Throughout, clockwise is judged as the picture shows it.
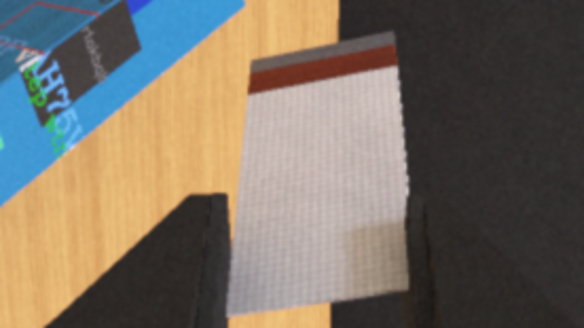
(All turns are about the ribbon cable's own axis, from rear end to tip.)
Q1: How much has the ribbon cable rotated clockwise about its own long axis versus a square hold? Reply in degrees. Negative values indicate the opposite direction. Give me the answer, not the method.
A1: -15
